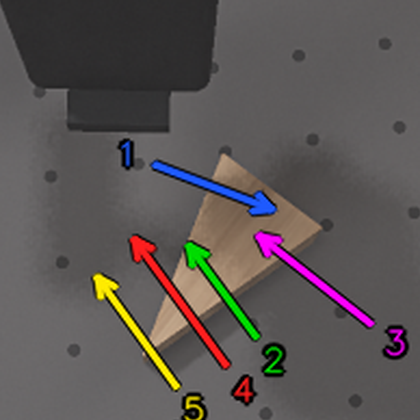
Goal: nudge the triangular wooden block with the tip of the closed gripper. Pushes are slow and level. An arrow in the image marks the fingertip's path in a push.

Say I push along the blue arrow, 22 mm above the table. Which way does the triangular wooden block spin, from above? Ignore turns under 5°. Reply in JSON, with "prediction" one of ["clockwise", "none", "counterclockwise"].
{"prediction": "clockwise"}
